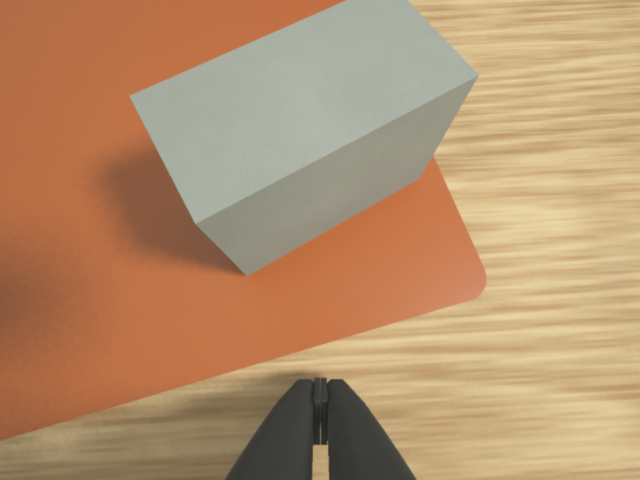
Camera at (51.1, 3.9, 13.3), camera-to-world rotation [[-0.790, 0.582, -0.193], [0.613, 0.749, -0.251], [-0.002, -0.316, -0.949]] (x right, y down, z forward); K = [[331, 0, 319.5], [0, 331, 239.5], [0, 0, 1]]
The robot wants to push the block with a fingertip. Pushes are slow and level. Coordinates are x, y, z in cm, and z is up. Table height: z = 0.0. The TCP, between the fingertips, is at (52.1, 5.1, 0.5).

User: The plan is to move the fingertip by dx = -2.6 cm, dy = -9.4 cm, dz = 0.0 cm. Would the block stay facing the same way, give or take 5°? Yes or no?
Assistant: No

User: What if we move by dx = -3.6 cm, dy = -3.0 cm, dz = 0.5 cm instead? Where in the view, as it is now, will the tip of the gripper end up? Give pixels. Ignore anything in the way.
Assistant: (346, 266)

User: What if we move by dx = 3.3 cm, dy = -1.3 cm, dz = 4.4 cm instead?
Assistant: (163, 472)
